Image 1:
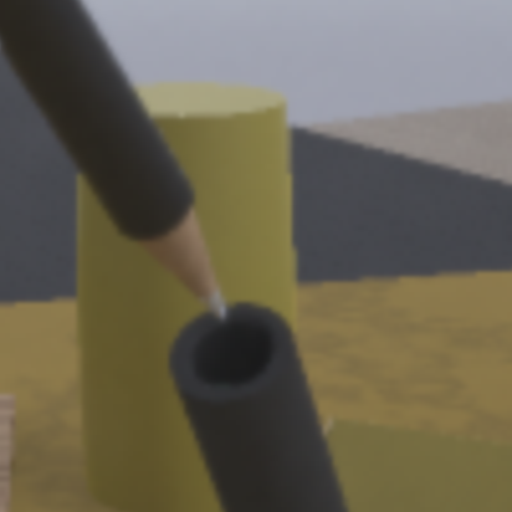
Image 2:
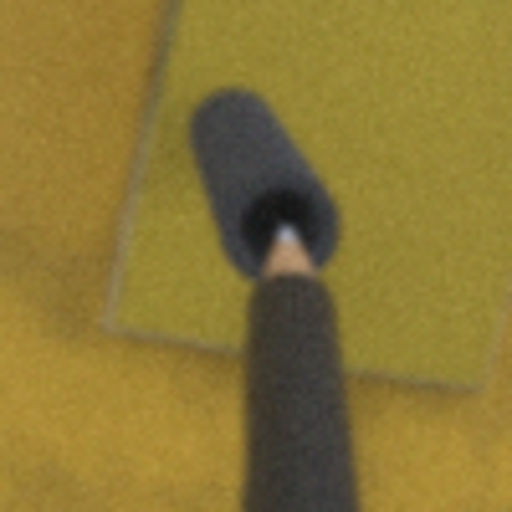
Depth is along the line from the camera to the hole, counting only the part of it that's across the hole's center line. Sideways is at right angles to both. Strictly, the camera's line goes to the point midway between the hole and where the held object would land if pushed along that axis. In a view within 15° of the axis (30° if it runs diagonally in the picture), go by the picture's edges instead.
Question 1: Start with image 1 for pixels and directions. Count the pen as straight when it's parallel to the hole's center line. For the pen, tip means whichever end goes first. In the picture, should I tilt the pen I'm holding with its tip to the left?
Yes
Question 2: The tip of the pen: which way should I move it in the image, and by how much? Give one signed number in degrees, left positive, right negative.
9°
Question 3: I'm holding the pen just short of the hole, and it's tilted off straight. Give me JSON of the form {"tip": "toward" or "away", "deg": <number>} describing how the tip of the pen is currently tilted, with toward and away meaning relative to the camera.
{"tip": "away", "deg": 5}
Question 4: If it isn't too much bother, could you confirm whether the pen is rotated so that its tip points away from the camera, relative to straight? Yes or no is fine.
Yes
